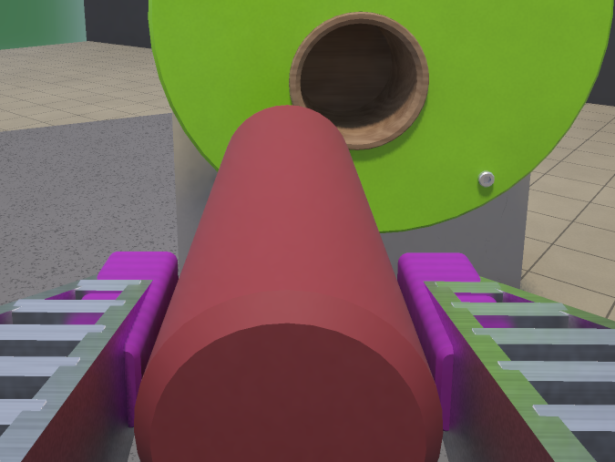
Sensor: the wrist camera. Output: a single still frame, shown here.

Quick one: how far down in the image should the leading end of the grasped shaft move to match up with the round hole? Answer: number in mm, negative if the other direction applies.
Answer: -14.1

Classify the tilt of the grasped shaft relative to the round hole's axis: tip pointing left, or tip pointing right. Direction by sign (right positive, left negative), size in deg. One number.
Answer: 2

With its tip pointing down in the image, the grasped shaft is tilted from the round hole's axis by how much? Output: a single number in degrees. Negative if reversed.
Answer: 1

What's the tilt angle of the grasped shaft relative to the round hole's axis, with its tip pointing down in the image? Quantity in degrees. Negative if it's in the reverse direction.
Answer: 1

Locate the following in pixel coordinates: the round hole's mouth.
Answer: (359, 83)

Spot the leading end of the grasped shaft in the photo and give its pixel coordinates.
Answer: (287, 164)

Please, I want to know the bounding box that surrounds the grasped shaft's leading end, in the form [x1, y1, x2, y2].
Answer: [234, 112, 340, 214]

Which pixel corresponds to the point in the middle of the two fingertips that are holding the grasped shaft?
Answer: (287, 283)

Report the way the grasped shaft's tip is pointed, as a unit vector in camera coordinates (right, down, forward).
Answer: [0.02, -0.20, 0.98]

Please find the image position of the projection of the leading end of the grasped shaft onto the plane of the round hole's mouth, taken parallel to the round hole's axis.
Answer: (283, 134)

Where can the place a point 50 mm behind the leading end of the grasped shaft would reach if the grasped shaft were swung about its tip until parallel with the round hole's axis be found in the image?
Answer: (299, 270)

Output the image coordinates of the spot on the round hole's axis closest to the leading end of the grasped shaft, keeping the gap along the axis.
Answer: (377, 104)

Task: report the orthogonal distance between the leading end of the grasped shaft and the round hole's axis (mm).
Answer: 24.8 mm
